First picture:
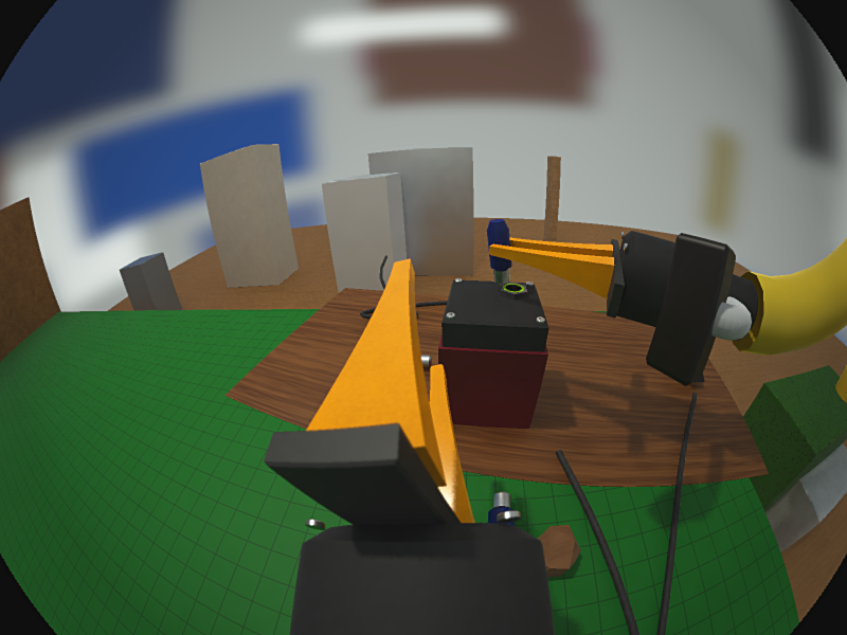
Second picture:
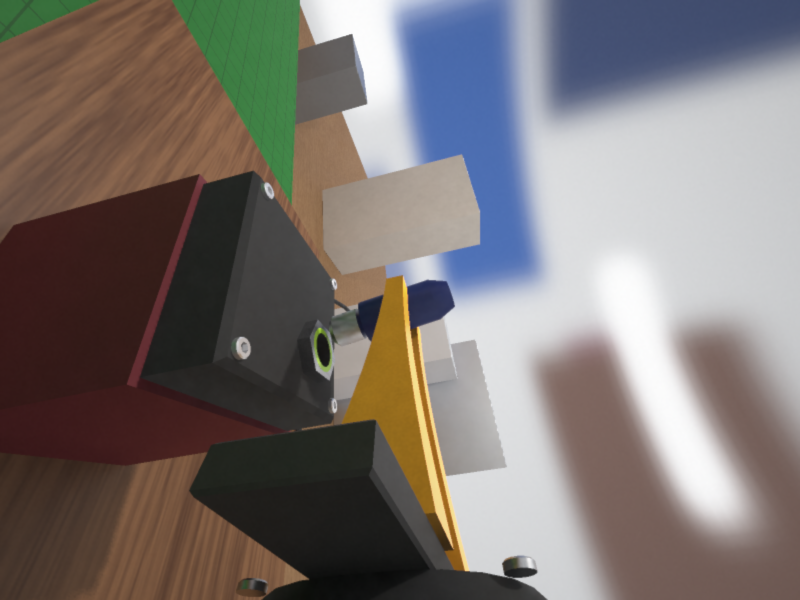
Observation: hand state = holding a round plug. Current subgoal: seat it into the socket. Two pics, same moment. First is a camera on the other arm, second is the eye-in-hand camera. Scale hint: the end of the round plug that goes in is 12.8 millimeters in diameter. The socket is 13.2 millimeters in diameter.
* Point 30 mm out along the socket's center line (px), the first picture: (516, 251)
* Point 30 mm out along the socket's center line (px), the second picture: (399, 334)
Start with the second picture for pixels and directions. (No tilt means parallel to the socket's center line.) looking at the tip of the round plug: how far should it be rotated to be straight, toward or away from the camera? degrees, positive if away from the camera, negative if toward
+3°
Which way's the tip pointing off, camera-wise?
Toward the camera.
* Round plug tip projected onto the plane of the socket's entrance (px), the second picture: (327, 333)
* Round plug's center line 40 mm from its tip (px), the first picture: (498, 233)
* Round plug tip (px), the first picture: (502, 282)
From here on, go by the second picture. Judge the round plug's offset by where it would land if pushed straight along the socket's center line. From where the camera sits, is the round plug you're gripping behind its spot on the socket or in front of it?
Behind
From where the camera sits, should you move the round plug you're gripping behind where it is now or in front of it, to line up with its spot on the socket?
In front
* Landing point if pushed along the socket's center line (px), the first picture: (502, 285)
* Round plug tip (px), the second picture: (333, 332)
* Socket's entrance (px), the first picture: (513, 287)
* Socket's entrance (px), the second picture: (323, 349)
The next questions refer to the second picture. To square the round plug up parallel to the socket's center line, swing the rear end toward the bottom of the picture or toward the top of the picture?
Down
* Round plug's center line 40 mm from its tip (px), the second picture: (426, 301)
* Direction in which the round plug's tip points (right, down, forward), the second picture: [-0.95, 0.32, 0.06]
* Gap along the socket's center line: 2 mm
